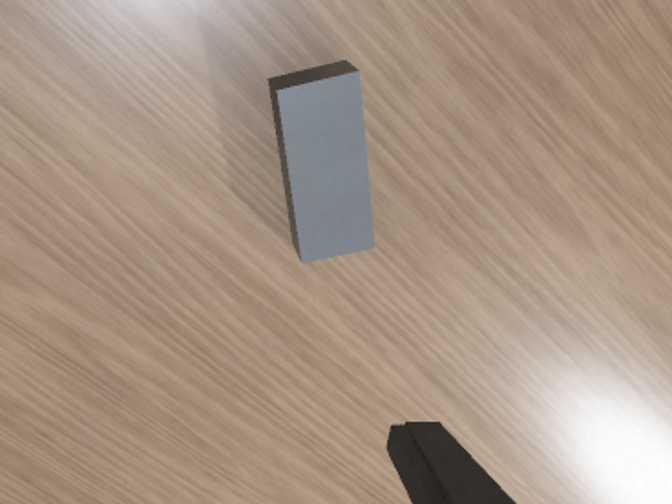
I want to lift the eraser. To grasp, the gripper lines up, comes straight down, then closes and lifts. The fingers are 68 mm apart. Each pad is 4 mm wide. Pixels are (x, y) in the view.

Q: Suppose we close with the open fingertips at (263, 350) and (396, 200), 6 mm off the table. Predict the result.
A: A finger catches its edge, and pushes it aside.
